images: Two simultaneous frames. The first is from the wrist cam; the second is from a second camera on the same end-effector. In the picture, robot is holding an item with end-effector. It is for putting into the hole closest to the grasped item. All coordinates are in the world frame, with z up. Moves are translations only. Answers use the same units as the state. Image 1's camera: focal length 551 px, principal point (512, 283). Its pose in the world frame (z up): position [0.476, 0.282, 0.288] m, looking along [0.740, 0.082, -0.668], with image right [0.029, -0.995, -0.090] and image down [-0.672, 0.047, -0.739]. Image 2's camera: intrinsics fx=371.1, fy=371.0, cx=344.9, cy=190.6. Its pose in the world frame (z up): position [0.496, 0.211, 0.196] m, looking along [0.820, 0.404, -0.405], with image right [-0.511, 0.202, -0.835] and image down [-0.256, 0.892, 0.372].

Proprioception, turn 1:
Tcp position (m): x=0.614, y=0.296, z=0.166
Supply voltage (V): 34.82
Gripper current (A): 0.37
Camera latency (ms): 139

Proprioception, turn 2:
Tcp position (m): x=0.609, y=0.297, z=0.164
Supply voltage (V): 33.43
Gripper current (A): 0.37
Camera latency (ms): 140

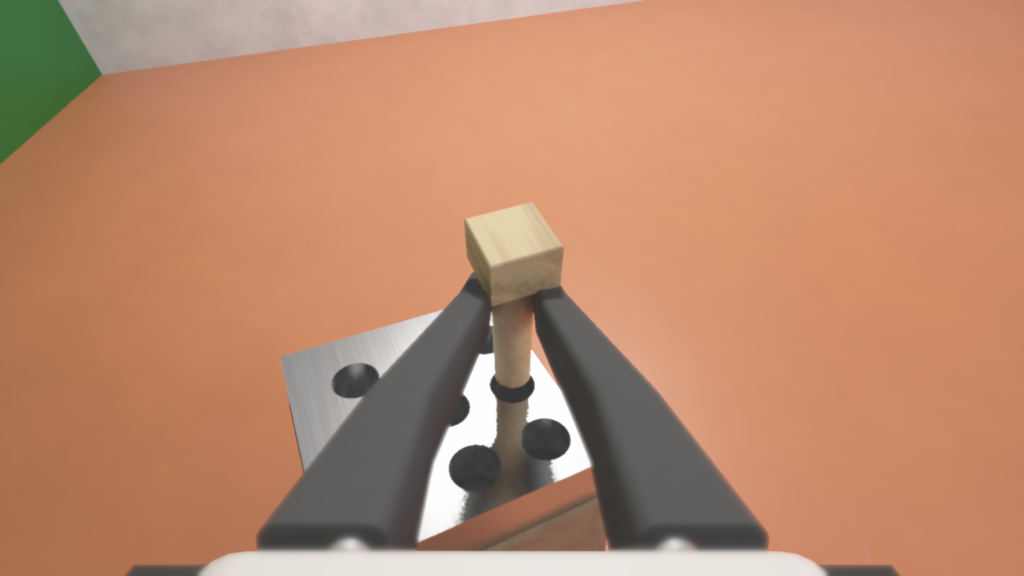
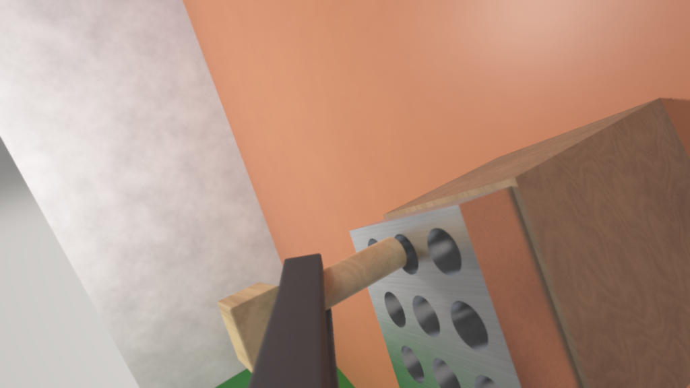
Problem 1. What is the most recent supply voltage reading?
33.43 V
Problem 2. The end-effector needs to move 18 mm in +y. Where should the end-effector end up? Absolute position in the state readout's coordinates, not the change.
x=0.609, y=0.315, z=0.164
